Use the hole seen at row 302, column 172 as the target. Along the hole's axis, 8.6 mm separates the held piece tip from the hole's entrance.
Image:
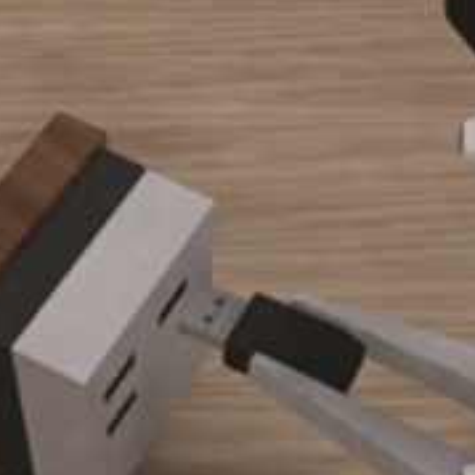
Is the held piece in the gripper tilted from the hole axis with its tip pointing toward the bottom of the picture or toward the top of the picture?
Down

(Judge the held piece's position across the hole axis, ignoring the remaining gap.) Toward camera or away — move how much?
16.1 mm away from the camera.

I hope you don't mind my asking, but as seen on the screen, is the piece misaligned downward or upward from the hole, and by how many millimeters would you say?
Upward, 0.9 mm

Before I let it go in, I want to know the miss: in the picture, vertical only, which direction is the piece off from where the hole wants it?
Up

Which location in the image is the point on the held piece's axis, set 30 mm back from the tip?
x=314, y=360

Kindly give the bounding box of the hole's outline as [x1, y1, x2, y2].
[158, 277, 185, 328]

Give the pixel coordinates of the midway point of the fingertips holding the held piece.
x=271, y=334

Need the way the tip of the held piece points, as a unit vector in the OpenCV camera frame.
[-0.90, -0.39, 0.21]

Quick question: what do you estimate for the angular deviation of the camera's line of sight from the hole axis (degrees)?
74°

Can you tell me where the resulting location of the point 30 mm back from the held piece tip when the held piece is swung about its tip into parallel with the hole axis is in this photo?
x=311, y=364

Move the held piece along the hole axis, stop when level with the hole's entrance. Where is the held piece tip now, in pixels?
x=155, y=289
